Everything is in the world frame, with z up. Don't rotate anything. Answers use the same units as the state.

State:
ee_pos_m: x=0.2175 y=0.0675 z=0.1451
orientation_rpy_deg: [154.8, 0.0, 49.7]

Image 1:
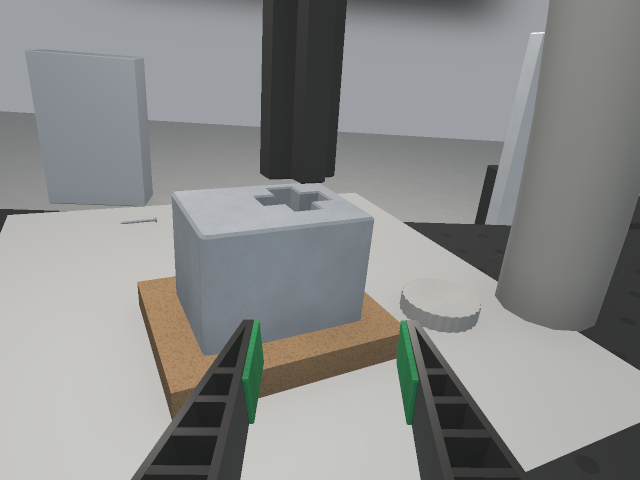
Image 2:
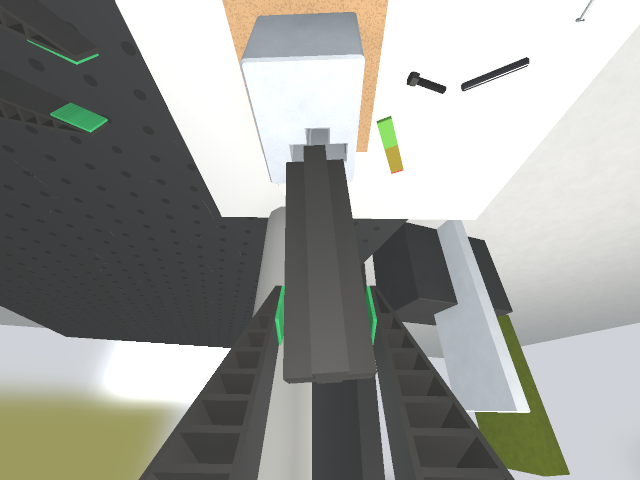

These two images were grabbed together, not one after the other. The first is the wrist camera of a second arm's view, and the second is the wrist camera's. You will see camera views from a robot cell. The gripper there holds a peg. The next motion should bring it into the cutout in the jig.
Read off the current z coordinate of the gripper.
0.1451
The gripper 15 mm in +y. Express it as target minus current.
x=0.0000 y=0.0150 z=0.0000
